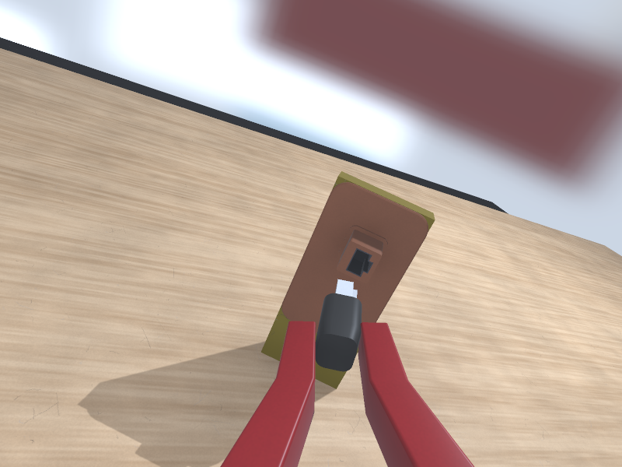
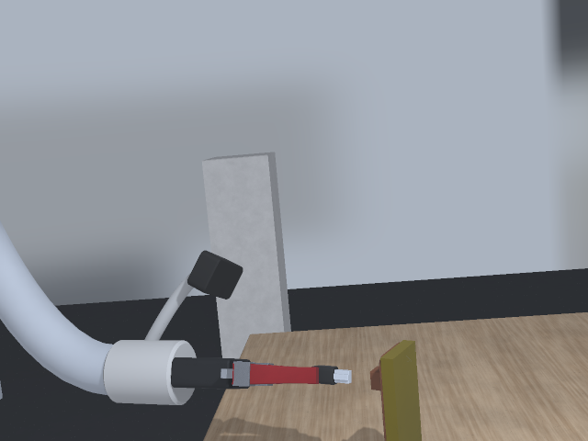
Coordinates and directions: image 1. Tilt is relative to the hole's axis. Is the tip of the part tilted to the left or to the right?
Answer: The tip is tilted to the left.
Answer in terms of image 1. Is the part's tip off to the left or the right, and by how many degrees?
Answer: The left, 5°
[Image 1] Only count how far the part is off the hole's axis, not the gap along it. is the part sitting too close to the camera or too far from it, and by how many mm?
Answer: too far from the camera, 2.6 mm
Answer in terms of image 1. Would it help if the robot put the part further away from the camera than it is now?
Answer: No
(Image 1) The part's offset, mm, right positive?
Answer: -3.1 mm
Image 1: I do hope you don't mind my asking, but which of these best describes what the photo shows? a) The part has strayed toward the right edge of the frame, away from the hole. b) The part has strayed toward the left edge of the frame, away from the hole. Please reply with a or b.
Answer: b
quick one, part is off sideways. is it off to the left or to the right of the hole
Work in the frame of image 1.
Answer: to the left
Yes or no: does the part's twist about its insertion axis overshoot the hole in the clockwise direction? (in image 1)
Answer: No
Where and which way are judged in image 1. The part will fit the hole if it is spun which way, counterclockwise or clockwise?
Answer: clockwise
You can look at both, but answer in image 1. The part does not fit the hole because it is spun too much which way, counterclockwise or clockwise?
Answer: counterclockwise
